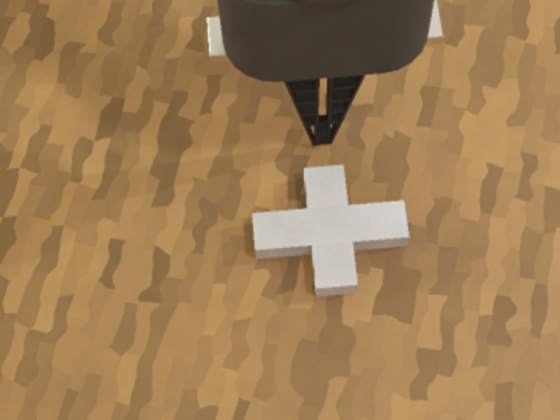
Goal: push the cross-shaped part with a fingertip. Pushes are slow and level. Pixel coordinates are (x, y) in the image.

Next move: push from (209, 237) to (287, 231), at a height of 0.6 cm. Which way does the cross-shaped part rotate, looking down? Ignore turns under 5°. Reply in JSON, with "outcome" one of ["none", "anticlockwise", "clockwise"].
{"outcome": "none"}
